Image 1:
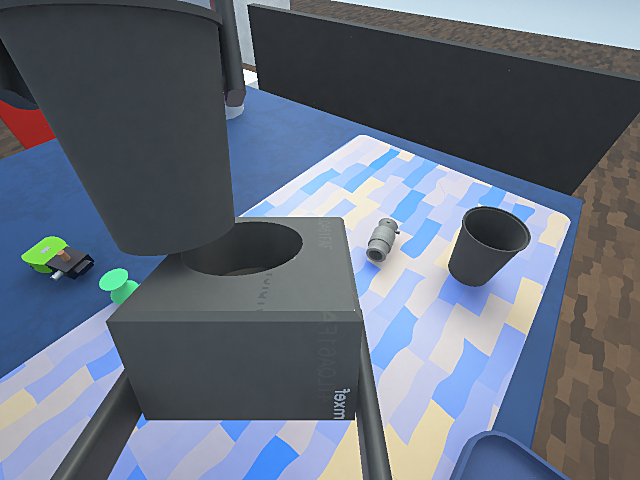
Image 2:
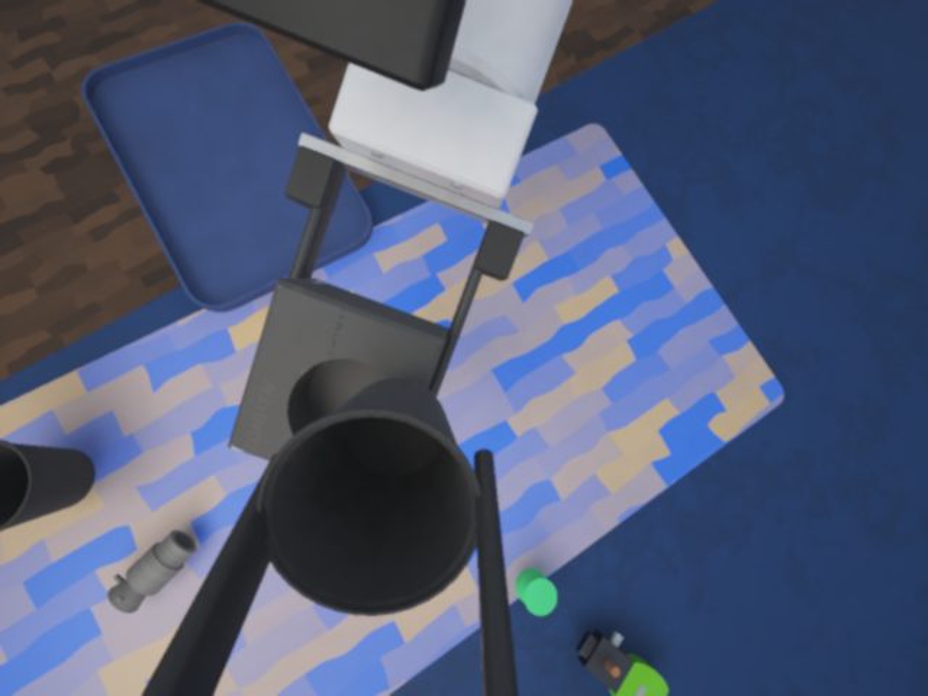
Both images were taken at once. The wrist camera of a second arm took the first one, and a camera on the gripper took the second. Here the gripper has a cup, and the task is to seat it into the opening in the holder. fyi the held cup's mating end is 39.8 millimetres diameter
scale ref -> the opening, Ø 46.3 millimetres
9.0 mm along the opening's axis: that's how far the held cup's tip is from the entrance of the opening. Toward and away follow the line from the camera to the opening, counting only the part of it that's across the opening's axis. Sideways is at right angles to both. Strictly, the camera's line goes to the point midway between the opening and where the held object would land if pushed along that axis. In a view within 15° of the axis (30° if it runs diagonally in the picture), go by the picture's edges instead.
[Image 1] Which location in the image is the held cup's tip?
(179, 228)
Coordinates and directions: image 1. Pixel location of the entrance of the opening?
(244, 244)
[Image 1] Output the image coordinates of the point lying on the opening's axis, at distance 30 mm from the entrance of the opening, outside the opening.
(234, 167)
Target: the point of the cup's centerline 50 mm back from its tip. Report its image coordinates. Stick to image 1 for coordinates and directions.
(133, 71)
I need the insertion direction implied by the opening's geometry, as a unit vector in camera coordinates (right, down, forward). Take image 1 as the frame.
[0.00, 0.90, 0.44]
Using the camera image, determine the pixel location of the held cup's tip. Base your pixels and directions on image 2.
(395, 428)
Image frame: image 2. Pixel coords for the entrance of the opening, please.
(344, 414)
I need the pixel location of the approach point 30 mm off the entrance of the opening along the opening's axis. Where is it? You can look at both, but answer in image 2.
(320, 443)
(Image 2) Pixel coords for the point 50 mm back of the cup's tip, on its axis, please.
(378, 492)
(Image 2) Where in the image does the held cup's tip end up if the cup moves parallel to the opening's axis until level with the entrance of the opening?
(399, 420)
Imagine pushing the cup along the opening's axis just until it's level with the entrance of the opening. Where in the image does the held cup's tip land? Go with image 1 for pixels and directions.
(184, 250)
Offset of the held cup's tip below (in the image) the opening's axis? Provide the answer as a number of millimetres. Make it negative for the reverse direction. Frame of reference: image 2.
+2.5
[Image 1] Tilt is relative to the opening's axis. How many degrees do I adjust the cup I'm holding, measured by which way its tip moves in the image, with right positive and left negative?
-3°
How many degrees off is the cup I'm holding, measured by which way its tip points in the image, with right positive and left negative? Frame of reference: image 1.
3°
